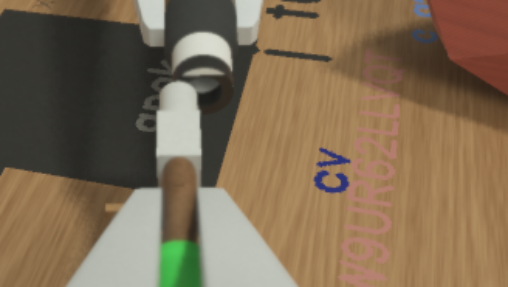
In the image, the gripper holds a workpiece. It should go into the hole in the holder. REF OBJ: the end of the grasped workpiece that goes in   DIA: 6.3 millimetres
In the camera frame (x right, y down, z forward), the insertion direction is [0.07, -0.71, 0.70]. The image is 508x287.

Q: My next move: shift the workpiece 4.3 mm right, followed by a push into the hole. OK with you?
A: Yes. It's already straight, so go ahead.
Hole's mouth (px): (203, 92)
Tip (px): (178, 95)
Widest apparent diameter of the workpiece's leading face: 37 px
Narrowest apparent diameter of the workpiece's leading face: 28 px
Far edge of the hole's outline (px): (203, 106)
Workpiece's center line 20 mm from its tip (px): (179, 180)
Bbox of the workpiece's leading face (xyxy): [159, 81, 196, 108]
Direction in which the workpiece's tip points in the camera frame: [0.07, -0.71, 0.70]
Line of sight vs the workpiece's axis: 40.7 degrees
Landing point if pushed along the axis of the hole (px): (178, 92)
